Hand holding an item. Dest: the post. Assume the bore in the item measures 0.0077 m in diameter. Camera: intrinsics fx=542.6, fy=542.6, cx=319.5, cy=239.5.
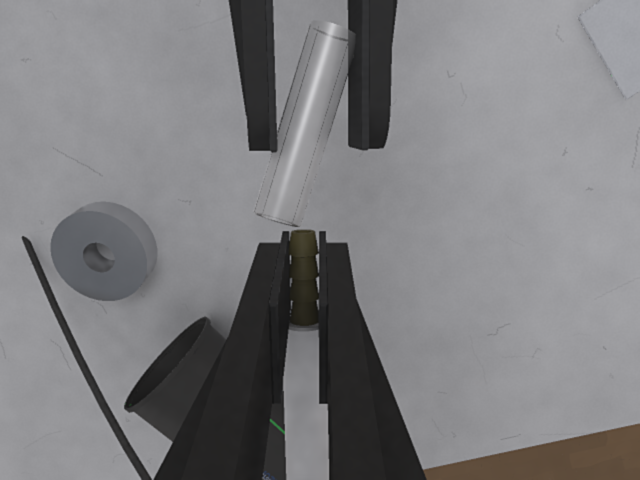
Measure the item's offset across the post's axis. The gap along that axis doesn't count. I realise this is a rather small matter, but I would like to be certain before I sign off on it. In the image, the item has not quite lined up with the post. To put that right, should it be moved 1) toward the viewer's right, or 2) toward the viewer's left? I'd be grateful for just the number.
1
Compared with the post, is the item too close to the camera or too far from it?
Too far
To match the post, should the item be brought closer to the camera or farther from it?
Closer
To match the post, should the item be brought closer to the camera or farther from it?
Closer
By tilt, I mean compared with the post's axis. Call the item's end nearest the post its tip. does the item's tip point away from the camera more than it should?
no
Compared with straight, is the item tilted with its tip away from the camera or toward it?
It's tilted with its tip toward the camera.
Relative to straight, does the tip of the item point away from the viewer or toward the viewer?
toward
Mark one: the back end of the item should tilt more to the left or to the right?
left
